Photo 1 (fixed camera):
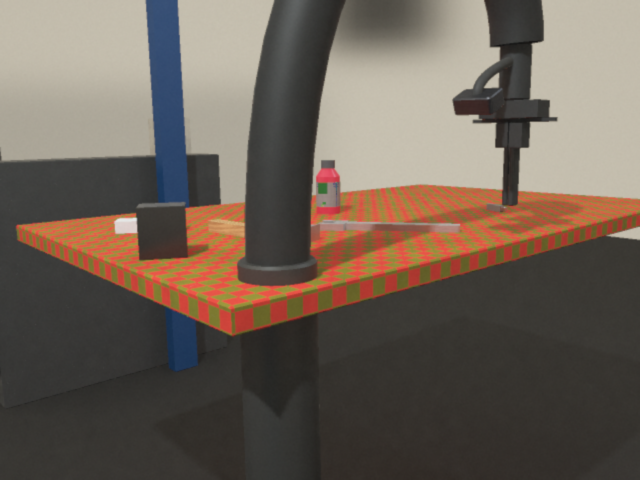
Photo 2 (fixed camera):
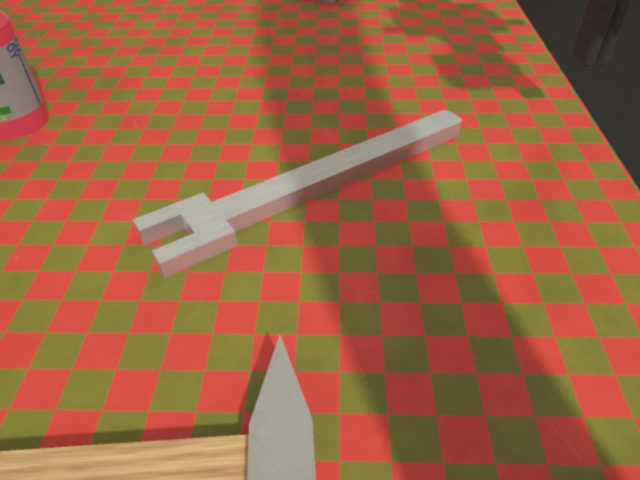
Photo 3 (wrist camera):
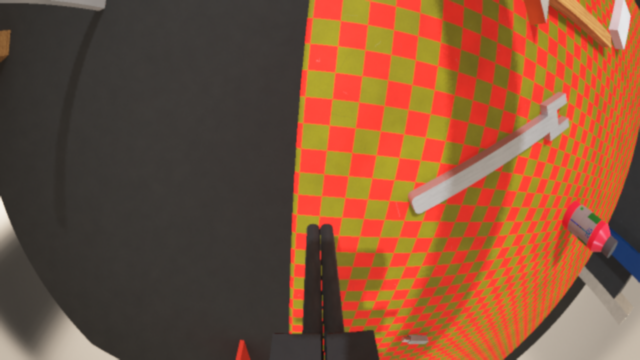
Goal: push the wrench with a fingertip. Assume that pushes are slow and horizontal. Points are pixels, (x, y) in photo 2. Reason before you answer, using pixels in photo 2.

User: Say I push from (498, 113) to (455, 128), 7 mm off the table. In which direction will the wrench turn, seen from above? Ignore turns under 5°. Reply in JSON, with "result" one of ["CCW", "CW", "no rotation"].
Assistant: Center of mass: (306, 182)
The line of the push goes through the center of mass.
That leaves almost no lever to turn it.
Answer: {"result": "no rotation"}
